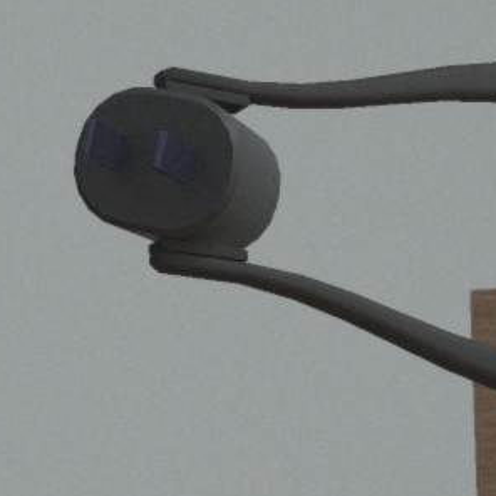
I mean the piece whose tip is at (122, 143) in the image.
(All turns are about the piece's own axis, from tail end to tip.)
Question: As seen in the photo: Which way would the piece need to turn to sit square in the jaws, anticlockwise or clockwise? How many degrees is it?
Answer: anticlockwise, 14 deg
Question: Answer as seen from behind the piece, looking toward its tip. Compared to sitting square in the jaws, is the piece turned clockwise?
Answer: no
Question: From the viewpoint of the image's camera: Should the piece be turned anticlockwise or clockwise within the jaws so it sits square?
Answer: anticlockwise
